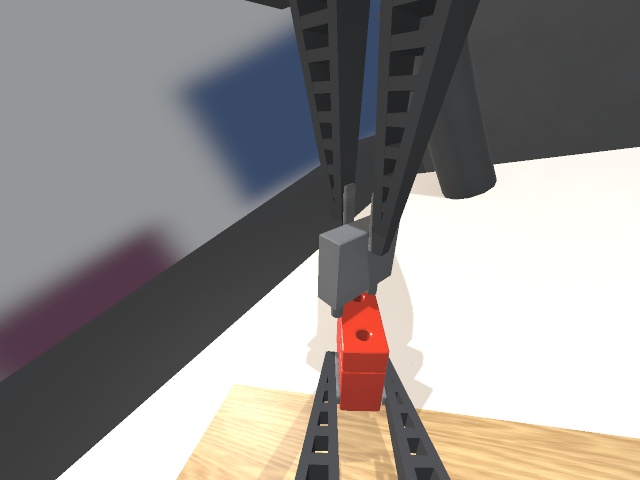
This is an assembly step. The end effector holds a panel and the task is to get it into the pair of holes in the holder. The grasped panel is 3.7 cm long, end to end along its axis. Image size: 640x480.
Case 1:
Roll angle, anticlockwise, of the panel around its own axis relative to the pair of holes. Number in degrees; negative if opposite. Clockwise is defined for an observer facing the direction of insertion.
-47
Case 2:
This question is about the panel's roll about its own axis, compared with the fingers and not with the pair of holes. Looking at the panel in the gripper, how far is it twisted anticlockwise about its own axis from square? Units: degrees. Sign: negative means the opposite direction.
-4
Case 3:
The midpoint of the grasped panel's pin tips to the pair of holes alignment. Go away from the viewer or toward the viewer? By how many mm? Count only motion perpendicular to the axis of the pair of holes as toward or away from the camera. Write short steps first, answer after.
Leading end at [354, 302], pair of holes at [360, 314]
Gap along the axis ≈ 3.0 mm
Pushed straight in, it lands at [354, 308]
Its miss has a component of 5.1 px away from the viewer
Scale that way ≈ 1.6 px/mm
Offset = 5.1 / 1.6 = 3.2 mm
Final answer: 3.2 mm toward
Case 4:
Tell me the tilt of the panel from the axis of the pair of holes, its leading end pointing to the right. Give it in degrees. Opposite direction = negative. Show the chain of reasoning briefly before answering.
Leading end at [354, 302]
30 mm back along its center line: [361, 242]
If it were straight, that would be at [359, 242]
The difference has a component of 1.8 px to the right
At about 2.62 px/mm, that's 1.8 / 2.62 = 0.7 mm
Its back end leans asin(0.7 / 30) = 1° that way, so its leading end points to the left
Final answer: -1
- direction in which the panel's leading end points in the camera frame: [-0.02, 0.90, 0.44]
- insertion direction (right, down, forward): [0.00, 0.90, 0.45]
